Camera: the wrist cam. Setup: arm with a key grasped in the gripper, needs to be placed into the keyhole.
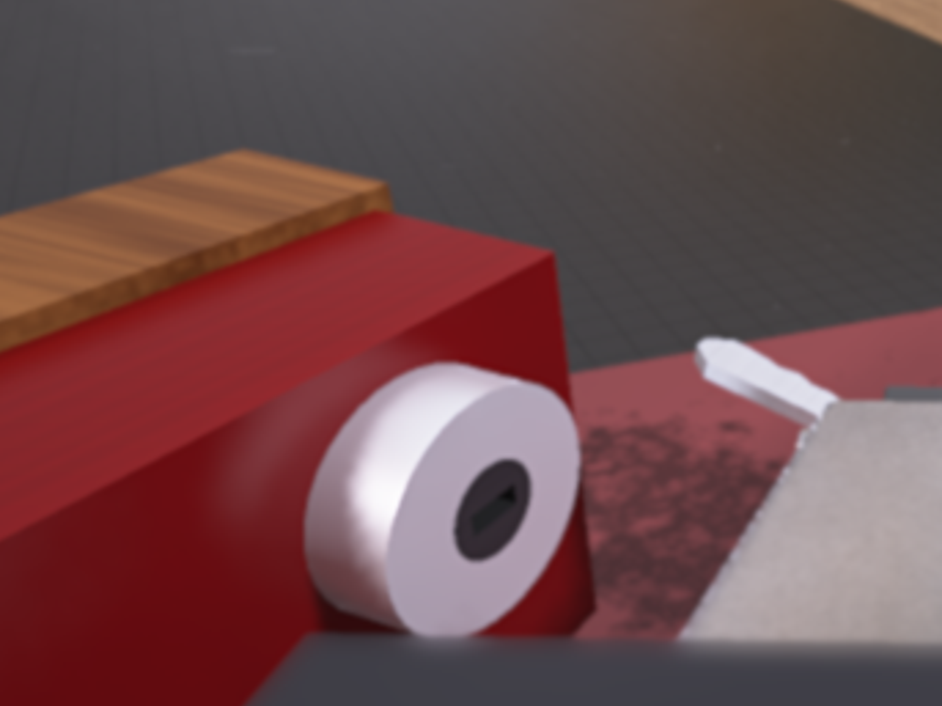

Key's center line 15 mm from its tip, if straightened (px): (799, 374)
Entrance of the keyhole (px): (494, 509)
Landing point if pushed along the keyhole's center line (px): (630, 332)
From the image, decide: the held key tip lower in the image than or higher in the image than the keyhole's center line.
Higher
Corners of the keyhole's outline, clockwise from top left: (470, 517), (513, 483), (516, 503), (474, 537)
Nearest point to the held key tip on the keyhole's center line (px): (572, 533)
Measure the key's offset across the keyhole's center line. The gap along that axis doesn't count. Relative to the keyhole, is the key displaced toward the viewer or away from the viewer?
Away from the viewer
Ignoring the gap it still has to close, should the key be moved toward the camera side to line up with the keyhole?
Yes
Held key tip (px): (700, 349)
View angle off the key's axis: 70°
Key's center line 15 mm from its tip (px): (796, 395)
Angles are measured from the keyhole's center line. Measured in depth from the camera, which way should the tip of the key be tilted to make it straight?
Away from the camera
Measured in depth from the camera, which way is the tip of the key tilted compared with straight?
Toward the camera
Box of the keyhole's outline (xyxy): [470, 483, 516, 537]
